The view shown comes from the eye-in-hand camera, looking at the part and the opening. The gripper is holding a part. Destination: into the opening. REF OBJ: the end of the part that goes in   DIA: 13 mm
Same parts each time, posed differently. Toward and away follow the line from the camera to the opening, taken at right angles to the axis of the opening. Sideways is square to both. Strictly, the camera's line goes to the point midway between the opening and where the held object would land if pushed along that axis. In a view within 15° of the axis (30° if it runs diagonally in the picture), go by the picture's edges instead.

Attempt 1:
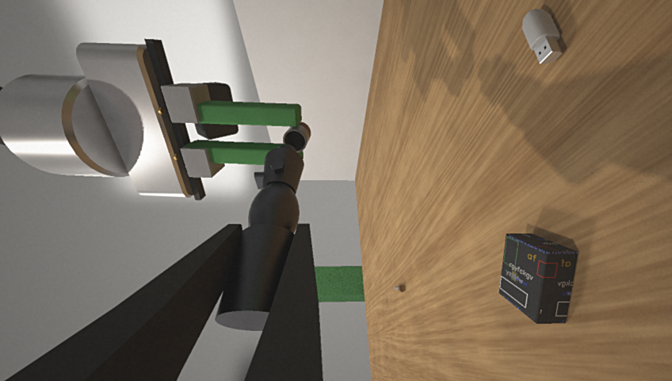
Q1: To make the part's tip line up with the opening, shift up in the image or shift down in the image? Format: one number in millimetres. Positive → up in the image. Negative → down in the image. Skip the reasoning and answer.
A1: 1.6
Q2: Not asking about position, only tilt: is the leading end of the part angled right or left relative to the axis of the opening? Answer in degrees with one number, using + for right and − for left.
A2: -3.7
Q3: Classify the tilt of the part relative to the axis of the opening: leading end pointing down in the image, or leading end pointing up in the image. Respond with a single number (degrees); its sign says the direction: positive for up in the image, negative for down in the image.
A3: 17.5
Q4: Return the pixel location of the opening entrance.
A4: x=294, y=141

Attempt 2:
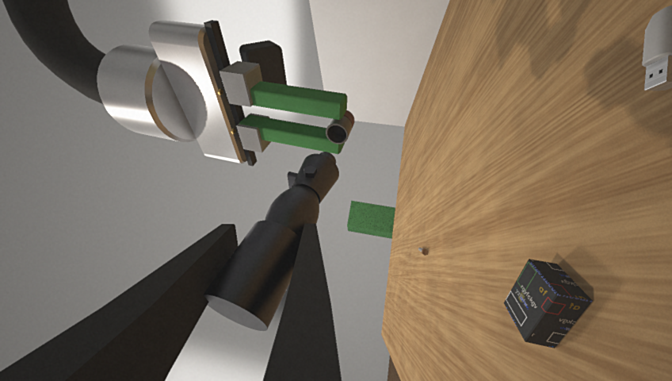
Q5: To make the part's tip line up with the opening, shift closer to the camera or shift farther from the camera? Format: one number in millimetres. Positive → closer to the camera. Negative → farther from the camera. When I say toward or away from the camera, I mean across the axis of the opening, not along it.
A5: 0.6
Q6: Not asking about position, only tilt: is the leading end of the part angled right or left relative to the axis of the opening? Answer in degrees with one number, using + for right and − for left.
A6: 3.2
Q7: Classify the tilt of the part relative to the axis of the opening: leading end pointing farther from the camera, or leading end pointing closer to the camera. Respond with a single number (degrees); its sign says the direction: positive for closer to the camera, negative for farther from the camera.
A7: -1.2
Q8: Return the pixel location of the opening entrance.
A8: x=336, y=134

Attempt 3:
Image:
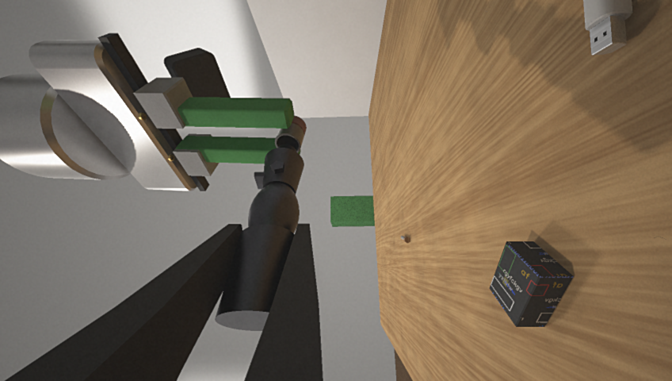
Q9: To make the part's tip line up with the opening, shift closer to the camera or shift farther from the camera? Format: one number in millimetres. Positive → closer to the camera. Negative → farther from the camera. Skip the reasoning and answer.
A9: 1.9
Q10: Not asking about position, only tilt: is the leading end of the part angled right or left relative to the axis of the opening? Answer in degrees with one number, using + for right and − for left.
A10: -5.4
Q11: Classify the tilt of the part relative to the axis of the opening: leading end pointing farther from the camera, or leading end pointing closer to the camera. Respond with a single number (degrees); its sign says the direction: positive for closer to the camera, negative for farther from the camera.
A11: -2.7
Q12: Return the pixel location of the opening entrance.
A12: x=287, y=144

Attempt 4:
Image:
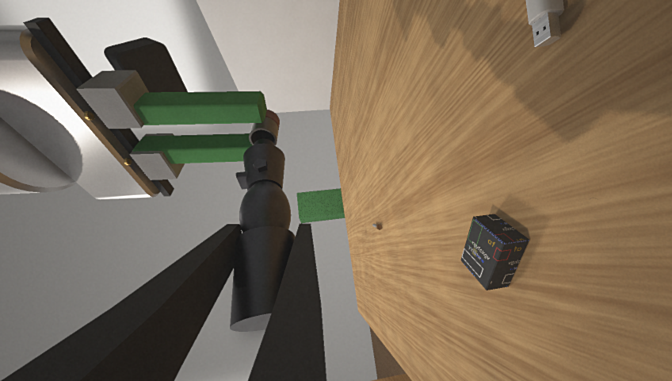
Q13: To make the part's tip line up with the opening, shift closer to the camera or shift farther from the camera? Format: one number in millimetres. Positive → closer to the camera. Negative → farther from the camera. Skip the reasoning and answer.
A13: 1.1
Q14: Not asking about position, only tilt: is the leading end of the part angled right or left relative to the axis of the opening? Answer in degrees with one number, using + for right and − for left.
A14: -7.8
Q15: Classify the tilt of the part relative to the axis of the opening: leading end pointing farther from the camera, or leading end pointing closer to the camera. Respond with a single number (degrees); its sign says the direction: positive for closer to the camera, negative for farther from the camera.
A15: 0.7
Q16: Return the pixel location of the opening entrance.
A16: x=263, y=139
